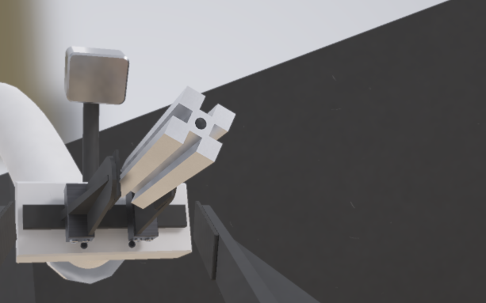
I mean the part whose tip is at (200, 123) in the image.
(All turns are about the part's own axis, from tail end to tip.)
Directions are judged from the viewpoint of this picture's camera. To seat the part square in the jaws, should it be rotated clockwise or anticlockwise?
Anticlockwise
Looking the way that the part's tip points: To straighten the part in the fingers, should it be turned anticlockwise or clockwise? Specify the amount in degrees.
28° clockwise
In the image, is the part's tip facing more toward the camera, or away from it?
Toward
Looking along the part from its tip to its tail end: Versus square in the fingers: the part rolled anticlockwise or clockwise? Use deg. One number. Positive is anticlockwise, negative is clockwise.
-28
